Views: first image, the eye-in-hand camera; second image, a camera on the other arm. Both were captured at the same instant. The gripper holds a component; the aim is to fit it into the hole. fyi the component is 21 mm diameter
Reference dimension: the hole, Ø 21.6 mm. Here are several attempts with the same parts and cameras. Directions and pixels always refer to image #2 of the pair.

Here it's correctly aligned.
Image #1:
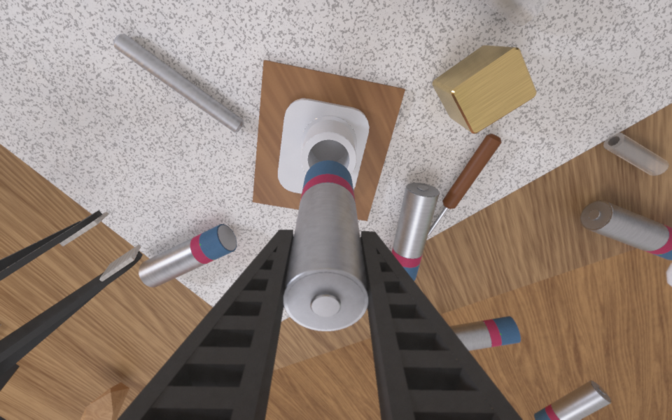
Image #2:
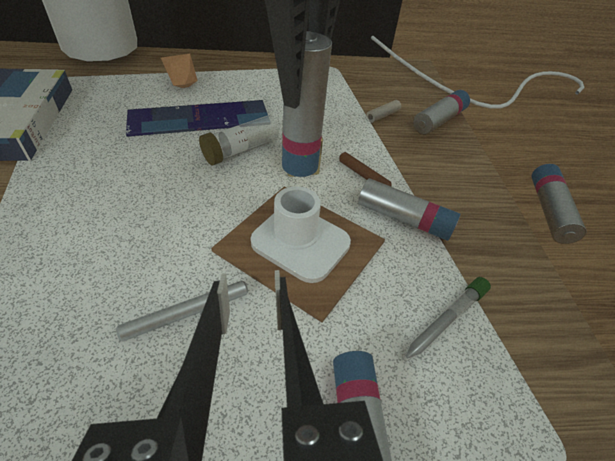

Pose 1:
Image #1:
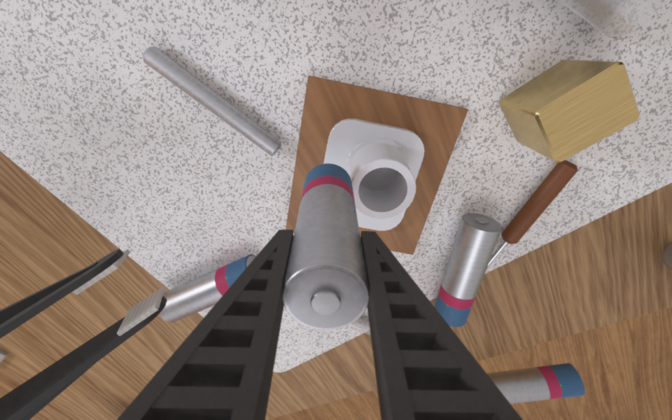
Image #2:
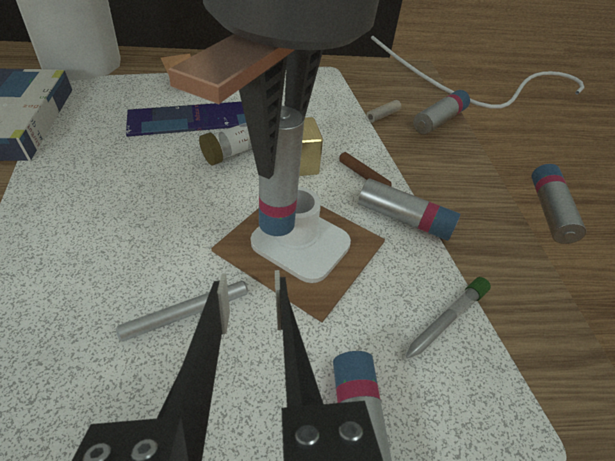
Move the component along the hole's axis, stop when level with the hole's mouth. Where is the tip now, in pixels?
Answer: [276, 224]

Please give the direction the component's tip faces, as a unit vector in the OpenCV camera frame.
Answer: [-0.09, 0.69, 0.72]

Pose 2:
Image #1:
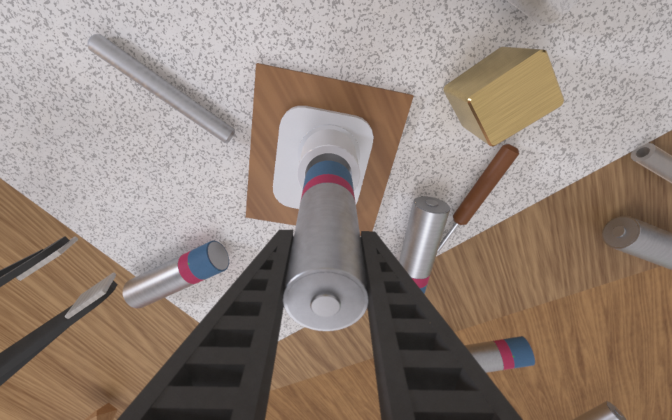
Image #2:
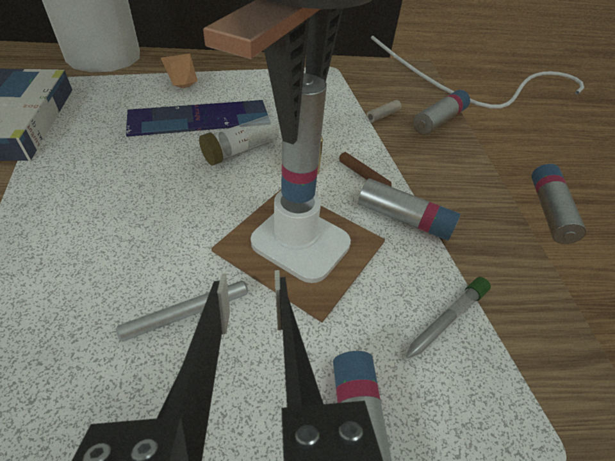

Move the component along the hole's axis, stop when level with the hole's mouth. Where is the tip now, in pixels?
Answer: [297, 201]

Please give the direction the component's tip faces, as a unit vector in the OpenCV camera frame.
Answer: [-0.07, 0.67, 0.74]

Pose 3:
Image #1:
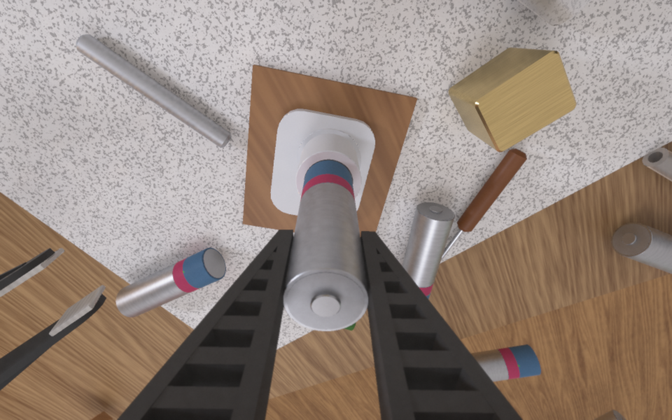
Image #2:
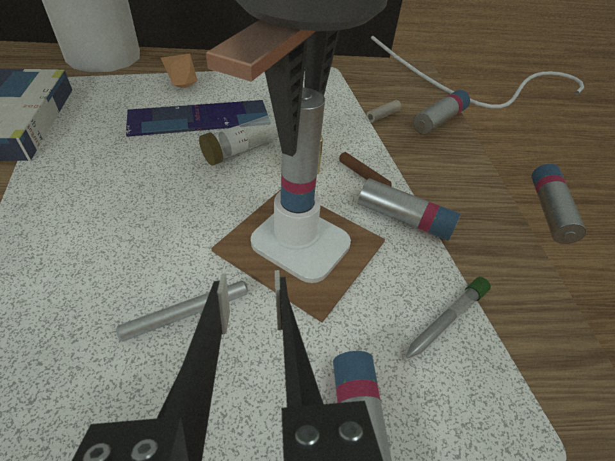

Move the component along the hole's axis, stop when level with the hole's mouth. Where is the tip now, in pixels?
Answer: [297, 201]

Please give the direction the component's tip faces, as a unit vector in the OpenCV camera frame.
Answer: [-0.07, 0.67, 0.74]

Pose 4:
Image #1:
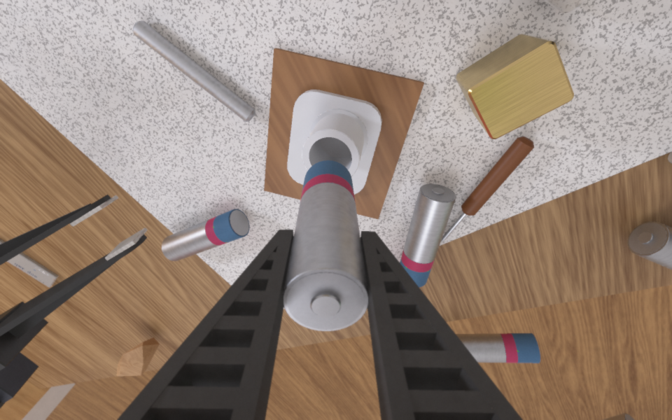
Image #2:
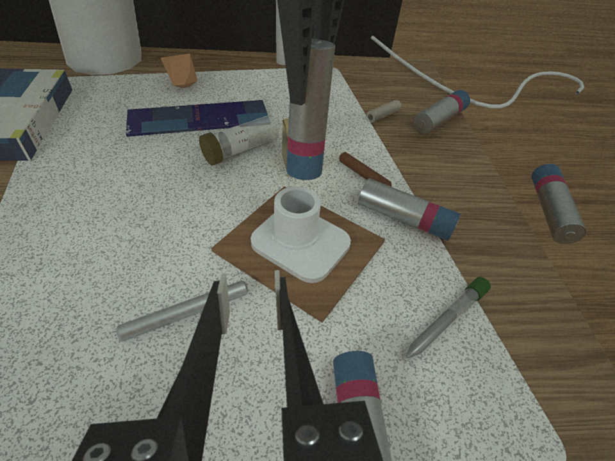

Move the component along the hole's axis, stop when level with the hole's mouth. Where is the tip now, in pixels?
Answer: [302, 199]

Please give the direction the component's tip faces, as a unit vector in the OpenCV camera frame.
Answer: [-0.07, 0.80, 0.60]

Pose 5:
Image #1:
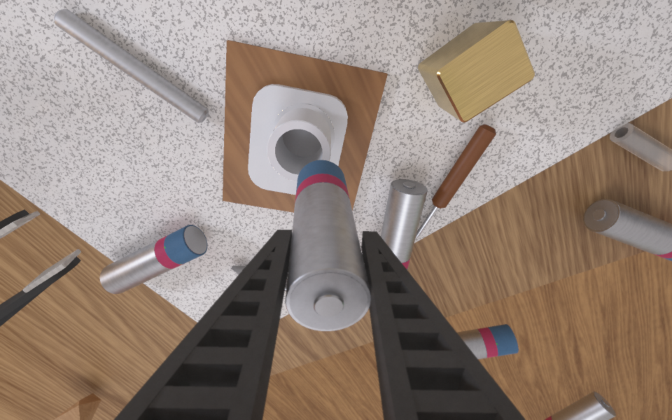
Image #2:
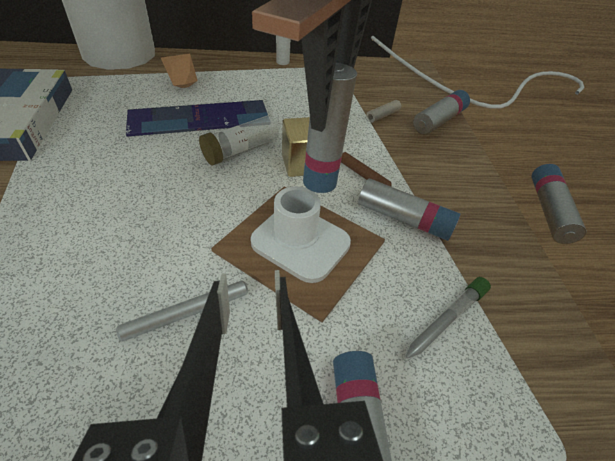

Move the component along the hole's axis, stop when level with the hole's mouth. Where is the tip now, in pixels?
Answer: [318, 196]

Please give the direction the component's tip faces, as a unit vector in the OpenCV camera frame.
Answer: [-0.09, 0.70, 0.70]
